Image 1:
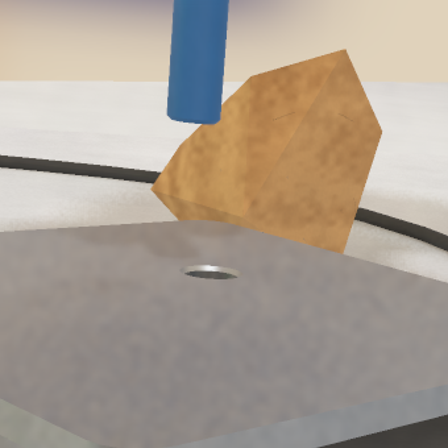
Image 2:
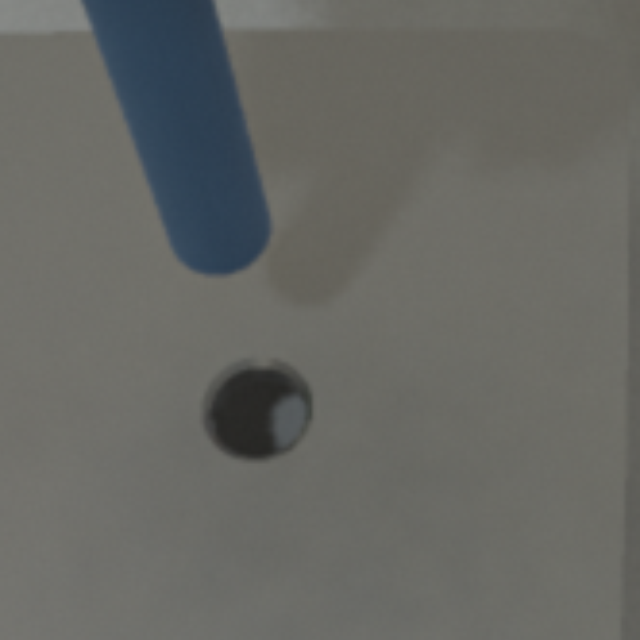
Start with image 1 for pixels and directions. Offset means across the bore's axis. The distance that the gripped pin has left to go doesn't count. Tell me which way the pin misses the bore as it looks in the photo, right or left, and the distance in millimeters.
Left, 3.7 millimeters
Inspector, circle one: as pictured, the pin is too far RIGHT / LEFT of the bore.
Left
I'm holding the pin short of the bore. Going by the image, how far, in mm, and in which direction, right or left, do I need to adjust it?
3.7 mm, right
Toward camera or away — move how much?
4.1 mm toward the camera.
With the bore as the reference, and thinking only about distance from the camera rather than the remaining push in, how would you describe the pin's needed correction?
Closer to the camera
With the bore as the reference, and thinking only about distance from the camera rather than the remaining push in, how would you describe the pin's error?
Further from the camera than the target
